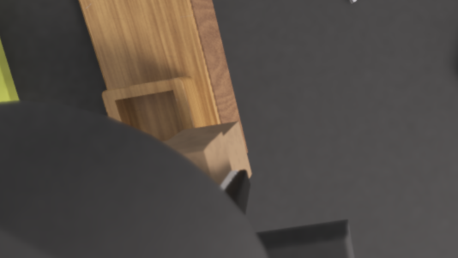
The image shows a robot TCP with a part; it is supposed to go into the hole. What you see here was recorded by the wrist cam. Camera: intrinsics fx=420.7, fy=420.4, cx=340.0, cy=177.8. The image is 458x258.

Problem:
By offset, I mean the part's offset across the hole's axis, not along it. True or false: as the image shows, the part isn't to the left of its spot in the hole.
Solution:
True
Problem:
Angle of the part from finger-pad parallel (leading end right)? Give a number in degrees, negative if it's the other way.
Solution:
0
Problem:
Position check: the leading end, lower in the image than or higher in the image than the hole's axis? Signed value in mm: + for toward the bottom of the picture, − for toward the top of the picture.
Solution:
9.5
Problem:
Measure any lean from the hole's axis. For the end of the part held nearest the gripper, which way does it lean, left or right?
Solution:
left
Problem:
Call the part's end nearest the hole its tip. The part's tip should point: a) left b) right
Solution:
a
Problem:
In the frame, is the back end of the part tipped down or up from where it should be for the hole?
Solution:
down
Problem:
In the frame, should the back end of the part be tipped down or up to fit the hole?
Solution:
up
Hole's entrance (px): (152, 123)
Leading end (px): (218, 152)
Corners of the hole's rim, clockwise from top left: (114, 100), (173, 89), (188, 144), (132, 155)
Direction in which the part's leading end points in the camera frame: [0.00, -0.36, 0.93]
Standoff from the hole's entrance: 8.9 mm
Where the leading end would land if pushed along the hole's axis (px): (220, 147)
